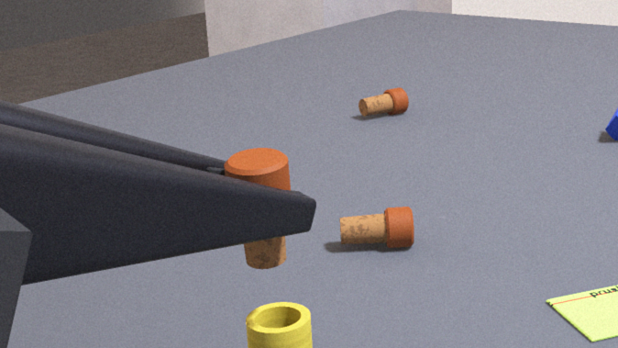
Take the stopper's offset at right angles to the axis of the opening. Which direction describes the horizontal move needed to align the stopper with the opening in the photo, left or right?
Right
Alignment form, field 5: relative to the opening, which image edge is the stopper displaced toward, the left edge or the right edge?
Left edge
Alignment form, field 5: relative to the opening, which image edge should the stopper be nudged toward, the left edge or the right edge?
Right edge
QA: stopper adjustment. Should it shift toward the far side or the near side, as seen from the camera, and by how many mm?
Near side, 1.2 mm
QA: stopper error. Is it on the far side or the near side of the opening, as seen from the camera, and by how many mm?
Far side, 1.2 mm
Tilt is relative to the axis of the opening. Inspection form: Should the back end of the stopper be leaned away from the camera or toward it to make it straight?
The back end should be leaned 5° away from the camera.
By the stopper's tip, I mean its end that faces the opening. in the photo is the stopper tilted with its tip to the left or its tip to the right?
right
